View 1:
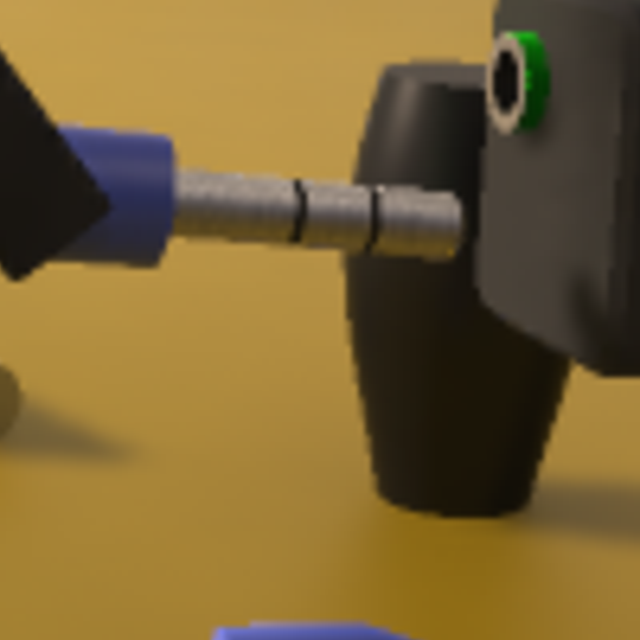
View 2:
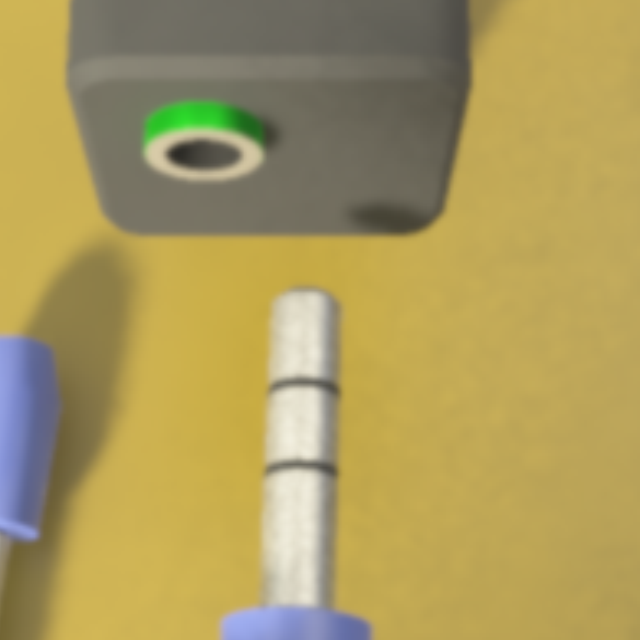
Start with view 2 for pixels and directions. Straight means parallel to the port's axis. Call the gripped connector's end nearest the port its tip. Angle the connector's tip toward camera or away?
toward
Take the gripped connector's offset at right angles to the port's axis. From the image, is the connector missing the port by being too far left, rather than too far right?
No
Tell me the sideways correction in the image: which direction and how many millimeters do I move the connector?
Left, 9.2 mm
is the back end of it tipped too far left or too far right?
left
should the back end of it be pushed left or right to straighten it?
right
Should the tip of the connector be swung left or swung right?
It should be swung left.
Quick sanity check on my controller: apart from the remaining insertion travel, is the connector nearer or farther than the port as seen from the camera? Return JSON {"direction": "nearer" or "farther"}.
{"direction": "farther"}
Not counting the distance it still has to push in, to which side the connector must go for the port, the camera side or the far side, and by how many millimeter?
To the camera side, 12.8 mm.
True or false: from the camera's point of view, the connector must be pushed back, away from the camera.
False
